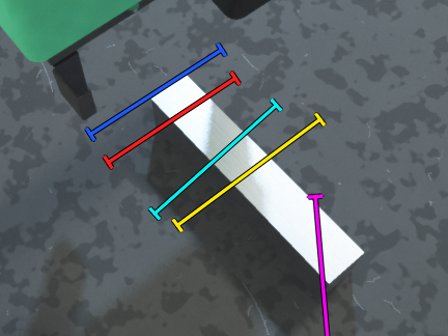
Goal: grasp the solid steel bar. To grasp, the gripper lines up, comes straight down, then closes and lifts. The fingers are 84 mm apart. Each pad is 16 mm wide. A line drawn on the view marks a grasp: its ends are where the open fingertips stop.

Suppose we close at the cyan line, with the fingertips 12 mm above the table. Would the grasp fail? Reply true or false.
false
